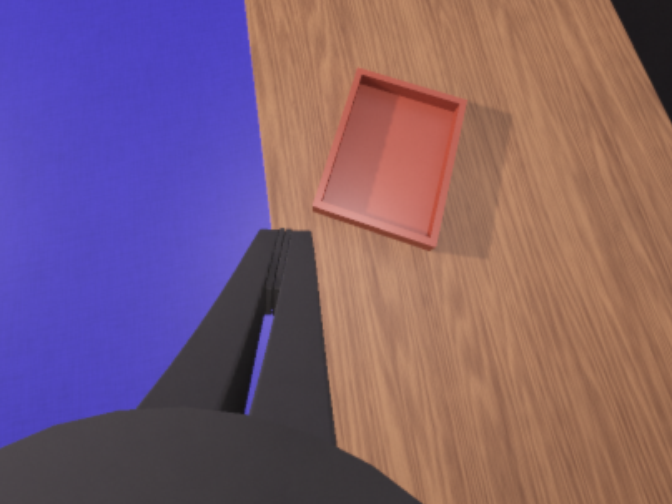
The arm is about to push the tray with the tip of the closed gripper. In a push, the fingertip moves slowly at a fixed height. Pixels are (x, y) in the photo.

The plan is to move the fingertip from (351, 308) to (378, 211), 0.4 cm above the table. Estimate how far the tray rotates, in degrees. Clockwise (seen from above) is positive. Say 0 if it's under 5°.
0
